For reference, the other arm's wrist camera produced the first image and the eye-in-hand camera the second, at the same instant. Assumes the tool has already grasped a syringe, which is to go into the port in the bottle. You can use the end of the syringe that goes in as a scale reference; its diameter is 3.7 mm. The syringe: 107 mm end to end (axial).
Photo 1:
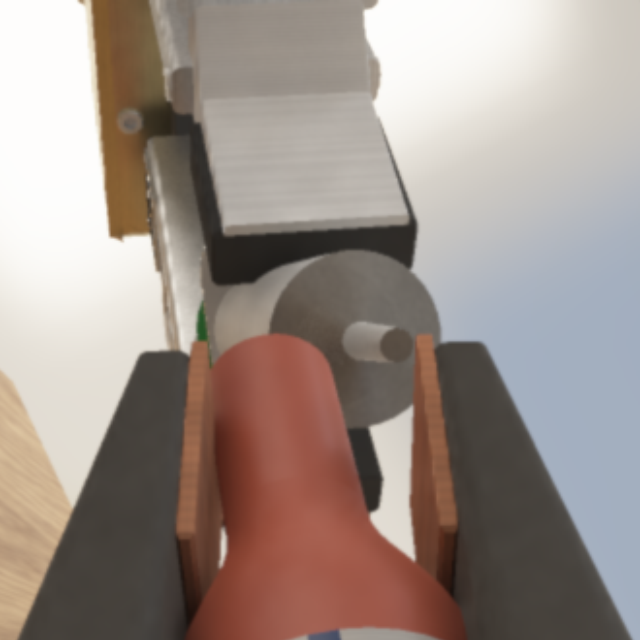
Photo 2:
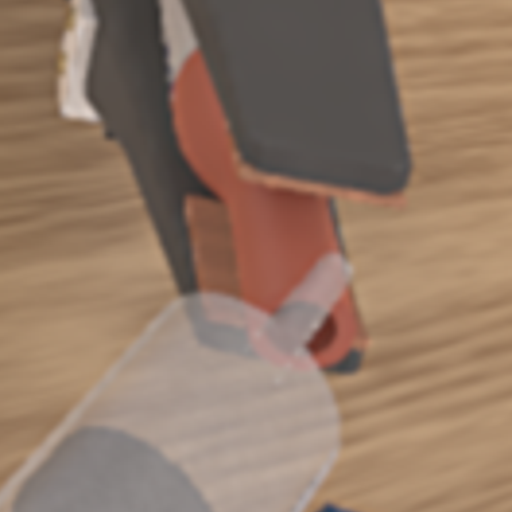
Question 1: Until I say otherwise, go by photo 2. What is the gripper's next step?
Swing the syringe's rear end 31° right and 12° away from the camera, pivoting on its leading end. Shift the syringe 5 mm left and 10 mm away from the camera. Then guide it straight in.
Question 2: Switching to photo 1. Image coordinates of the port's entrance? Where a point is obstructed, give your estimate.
[269, 387]
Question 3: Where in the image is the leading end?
[396, 345]
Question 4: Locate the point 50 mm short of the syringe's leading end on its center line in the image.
[311, 334]
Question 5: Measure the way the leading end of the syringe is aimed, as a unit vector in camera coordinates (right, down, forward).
[0.13, 0.18, -0.97]
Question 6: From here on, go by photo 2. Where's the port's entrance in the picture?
[301, 329]
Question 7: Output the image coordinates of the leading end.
[337, 267]
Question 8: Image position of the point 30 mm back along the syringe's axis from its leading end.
[182, 465]
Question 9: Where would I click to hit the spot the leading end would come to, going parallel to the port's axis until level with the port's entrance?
[331, 239]
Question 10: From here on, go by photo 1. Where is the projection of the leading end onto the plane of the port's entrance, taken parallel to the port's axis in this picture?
[404, 370]
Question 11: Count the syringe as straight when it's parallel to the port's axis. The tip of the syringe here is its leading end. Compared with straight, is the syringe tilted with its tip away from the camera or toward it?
It's tilted with its tip toward the camera.
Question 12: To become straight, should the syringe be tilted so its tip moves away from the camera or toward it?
It should be tilted so its tip moves away from the camera.
